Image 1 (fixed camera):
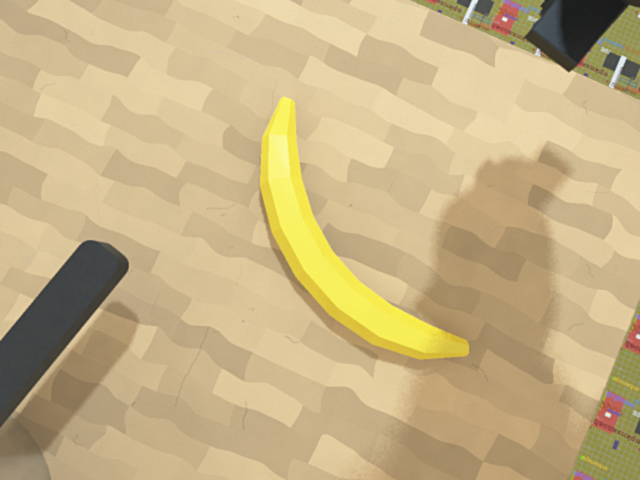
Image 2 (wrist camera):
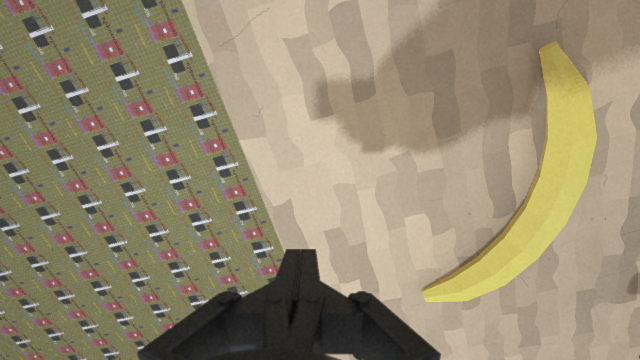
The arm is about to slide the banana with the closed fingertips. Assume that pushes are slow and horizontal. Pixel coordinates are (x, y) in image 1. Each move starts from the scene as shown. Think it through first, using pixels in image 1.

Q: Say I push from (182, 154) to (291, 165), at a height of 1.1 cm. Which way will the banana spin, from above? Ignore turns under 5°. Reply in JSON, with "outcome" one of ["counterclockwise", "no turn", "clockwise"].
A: Center of mass: (329, 253)
Looking along the push, its line passes 5.0 cm left of the center of mass.
Pushing on the left turns it clockwise.
Answer: {"outcome": "clockwise"}

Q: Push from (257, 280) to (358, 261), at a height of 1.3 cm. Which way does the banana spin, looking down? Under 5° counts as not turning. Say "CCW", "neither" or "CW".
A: Center of mass: (329, 253)
Looking along the push, its line passes 0.8 cm right of the center of mass.
Pushing on the right turns it counterclockwise.
Answer: CCW

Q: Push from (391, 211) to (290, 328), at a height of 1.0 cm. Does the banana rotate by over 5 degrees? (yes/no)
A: Center of mass: (329, 253)
Looking along the push, its line passes 1.1 cm left of the center of mass.
Pushing on the left turns it clockwise.
Answer: yes
